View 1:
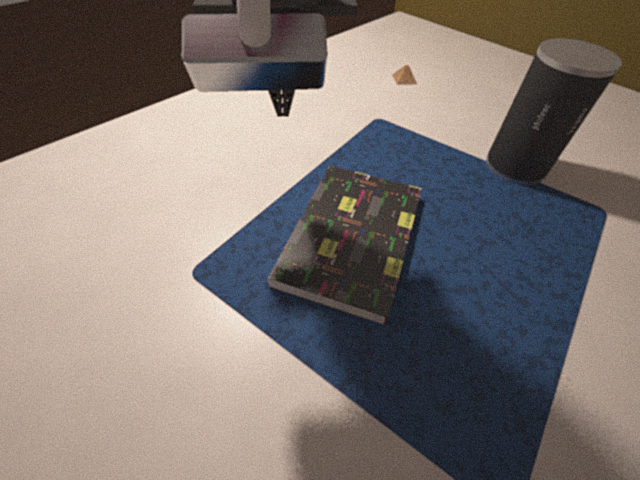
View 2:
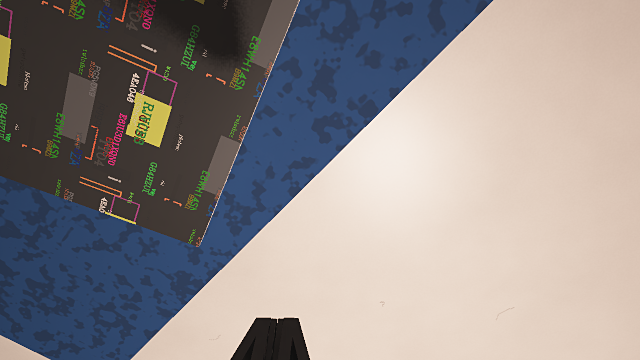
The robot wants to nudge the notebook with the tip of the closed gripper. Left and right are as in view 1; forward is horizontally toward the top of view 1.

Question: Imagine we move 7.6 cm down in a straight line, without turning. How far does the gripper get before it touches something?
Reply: All the way
